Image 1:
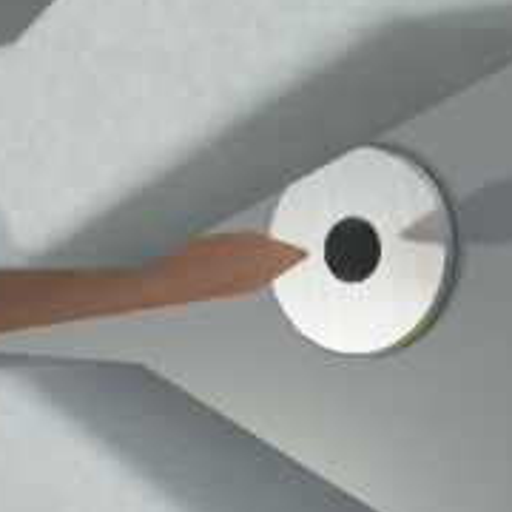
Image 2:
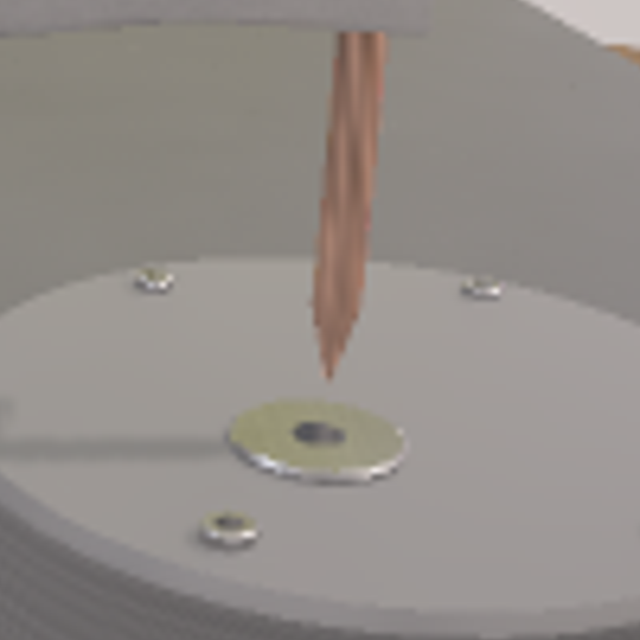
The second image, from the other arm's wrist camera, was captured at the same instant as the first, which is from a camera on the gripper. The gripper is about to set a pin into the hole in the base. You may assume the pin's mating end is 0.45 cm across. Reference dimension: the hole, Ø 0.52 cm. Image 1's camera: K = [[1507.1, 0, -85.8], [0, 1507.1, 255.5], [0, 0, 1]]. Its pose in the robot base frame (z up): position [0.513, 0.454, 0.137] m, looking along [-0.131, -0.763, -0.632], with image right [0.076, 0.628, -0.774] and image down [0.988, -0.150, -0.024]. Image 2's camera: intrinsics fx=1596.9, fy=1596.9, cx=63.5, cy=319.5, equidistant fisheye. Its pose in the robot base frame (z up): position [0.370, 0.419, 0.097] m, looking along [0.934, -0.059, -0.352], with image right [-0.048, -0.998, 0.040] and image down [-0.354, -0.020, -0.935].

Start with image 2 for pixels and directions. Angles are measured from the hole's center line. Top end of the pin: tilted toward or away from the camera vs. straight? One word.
away
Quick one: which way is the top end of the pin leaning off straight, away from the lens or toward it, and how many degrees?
Away from the lens, 6°
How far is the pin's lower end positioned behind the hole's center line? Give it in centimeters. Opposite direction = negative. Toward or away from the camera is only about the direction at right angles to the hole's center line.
0.04
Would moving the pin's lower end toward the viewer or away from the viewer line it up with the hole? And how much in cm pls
0.04 cm toward
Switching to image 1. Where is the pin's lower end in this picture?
(305, 253)
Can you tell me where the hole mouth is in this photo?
(352, 250)
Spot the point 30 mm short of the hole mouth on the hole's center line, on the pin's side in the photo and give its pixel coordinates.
(74, 237)
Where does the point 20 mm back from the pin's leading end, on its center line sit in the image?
(118, 279)
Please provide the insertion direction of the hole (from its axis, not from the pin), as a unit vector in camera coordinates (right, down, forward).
[0.77, 0.02, 0.63]
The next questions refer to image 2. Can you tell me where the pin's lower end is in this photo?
(328, 378)
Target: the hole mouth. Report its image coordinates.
(319, 434)
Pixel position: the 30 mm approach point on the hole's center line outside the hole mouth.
(351, 113)
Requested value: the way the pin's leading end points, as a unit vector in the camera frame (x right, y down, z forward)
[-0.06, 0.97, 0.25]
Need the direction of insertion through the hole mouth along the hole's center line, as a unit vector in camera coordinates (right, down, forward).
[-0.04, 0.94, 0.35]
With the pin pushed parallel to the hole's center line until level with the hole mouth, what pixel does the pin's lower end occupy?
(322, 432)
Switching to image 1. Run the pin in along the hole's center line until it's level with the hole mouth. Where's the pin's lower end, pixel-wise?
(348, 255)
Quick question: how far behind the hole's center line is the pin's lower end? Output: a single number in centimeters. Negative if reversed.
0.03
